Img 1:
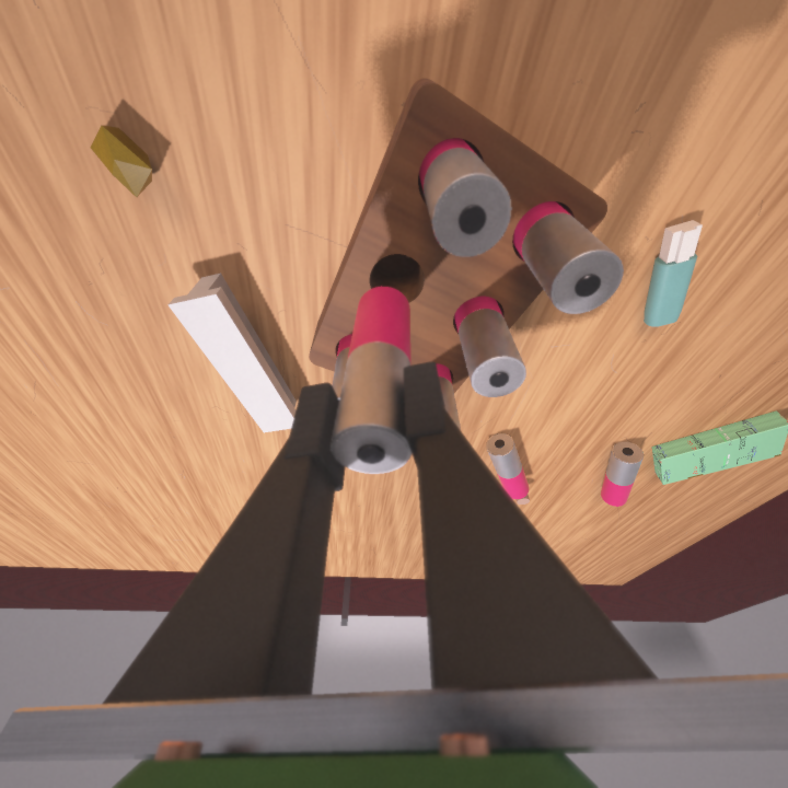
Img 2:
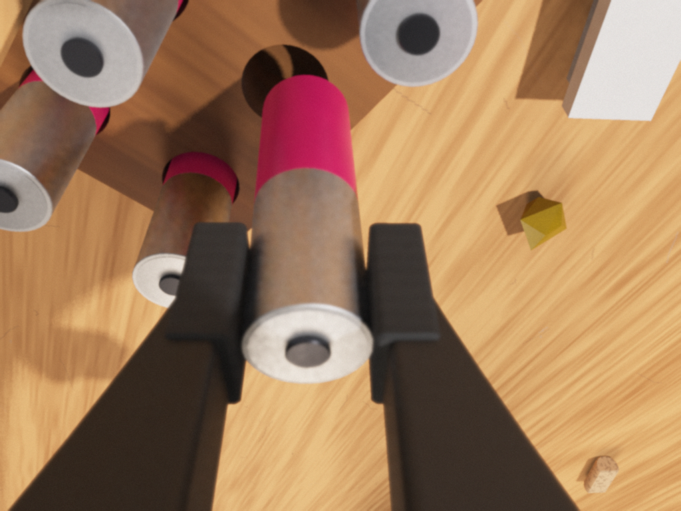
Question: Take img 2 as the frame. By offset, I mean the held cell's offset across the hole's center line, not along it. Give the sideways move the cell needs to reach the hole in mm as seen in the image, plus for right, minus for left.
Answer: -5.8 mm
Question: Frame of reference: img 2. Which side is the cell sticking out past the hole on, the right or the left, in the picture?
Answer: right
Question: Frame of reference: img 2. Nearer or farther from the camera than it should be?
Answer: nearer
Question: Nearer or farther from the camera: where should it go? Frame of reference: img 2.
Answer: farther
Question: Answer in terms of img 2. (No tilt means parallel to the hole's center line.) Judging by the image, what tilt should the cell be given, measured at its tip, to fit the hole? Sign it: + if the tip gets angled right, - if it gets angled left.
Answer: 2°
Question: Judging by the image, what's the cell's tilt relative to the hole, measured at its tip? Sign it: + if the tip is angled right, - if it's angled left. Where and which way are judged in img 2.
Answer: -2°
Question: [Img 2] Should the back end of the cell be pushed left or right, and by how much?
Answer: Left, 2°
